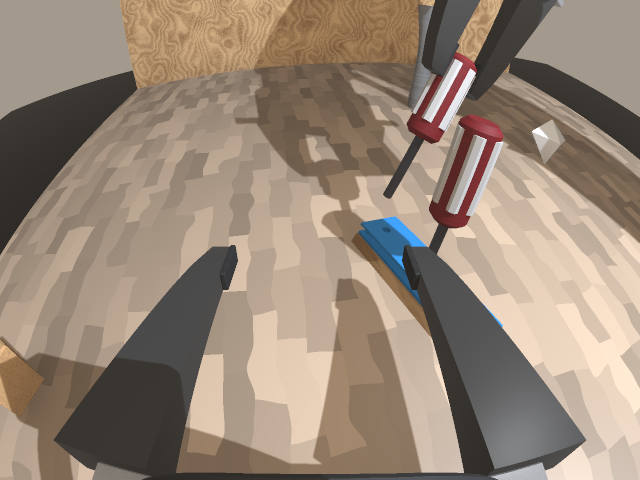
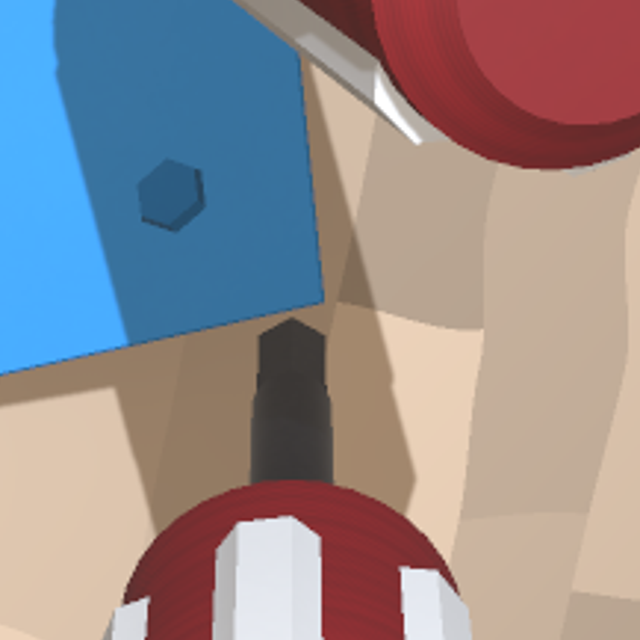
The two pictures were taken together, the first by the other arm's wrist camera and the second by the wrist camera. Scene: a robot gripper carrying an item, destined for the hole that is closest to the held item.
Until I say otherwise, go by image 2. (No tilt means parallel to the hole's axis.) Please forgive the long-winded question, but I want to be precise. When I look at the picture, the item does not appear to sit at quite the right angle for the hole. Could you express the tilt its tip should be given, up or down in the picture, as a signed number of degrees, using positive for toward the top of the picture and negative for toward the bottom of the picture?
-3°

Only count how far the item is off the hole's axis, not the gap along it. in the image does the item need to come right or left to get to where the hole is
left

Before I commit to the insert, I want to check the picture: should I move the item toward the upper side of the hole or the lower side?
Move it toward the upper side in the picture.

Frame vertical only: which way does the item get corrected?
Toward the top

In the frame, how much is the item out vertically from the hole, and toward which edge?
5.6 mm, toward the bottom edge

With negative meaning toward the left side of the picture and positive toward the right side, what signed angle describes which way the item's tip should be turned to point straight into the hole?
-19°

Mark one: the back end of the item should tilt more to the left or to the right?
right

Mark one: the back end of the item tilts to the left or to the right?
left

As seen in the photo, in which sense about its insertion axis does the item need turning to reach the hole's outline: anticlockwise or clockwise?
anticlockwise
